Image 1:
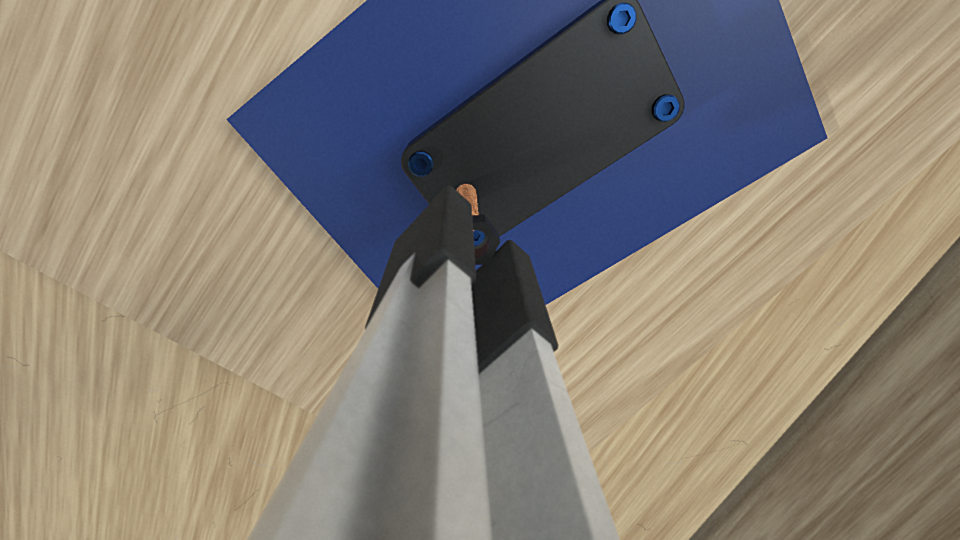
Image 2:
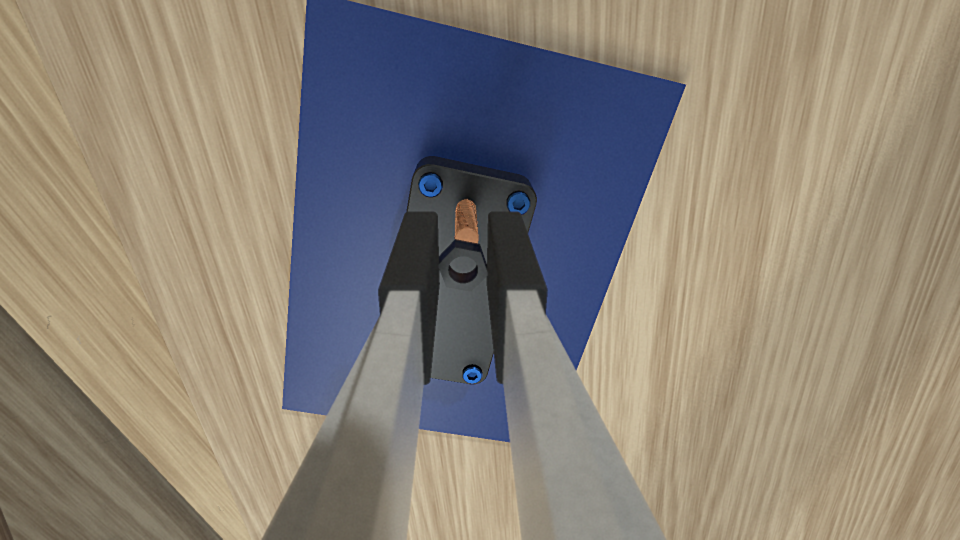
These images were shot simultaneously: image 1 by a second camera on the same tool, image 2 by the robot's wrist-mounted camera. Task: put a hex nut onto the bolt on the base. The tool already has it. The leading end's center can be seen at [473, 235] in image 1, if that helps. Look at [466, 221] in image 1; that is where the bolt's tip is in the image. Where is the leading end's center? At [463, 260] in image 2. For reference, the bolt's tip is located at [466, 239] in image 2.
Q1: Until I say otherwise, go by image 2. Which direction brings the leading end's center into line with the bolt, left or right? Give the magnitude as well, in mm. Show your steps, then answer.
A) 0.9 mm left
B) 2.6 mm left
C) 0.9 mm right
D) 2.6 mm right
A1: Leading end at [463, 260], bolt at [466, 239]
Gap along the axis ≈ 9.7 mm
Pushed straight on, it lands at [463, 243]
Its miss has a component of 3.6 px left
Scale that way ≈ 4.11 px/mm
Offset = 3.6 / 4.11 = 0.9 mm
=> C

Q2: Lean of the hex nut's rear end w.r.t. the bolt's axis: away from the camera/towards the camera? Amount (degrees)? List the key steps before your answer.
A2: If it were straight, the hex nut would be seen about 24° from end-on
It's seen about 24° from end-on
Its rear end leans 24 - 24 = 0°
=> 0°

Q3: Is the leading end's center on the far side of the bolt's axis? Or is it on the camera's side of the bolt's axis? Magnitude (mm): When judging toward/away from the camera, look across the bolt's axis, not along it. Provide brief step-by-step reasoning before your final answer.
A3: Image 2: leading end at [463, 260], bolt at [466, 239]
Image 1: leading end at [473, 235], bolt at [466, 221]
Let g be the gap along the axis, d the offset away from image 2's camera, and s the offset to the right in image 2
s ≈ -0.9 mm
In image 2 it looks 4.6 mm out along the axis: 0.37 g + 0.93 d + 0.01 s = 4.6
In image 1 it looks 3.1 mm out along the axis: 0.34 g - 0.68 d - 0.65 s = 3.1
Solving: g = 9.6 mm, d = 1.1 mm
=> far side, 1.1 mm

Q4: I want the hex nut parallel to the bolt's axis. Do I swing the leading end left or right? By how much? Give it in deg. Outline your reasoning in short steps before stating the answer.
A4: Leading end at [463, 260]
10 mm back along its center line: [463, 280]
If it were straight, that would be at [463, 280]
The difference has a component of 0.0 px left
At about 4.87 px/mm, that's 0.0 / 4.87 = 0.0 mm
Its rear end leans asin(0.0 / 10) = 0° that way
=> 0°
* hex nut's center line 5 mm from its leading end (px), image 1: [474, 244]
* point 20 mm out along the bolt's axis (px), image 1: [467, 255]
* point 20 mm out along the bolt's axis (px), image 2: [467, 276]
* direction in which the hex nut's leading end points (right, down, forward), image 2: [-0.03, -0.42, 0.91]
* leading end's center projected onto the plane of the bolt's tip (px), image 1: [472, 220]

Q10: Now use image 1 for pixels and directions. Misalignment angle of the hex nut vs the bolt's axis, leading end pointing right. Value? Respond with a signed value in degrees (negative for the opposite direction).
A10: 0
